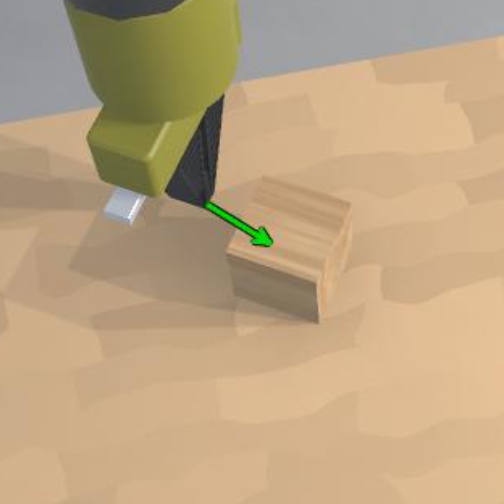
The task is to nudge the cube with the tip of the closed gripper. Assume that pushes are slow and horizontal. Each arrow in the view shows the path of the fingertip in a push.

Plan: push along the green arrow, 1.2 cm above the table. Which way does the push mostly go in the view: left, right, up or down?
right

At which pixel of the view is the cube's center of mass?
(291, 249)

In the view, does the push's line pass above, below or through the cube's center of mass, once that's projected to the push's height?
Through it

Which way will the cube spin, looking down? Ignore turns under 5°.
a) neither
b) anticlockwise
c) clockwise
a
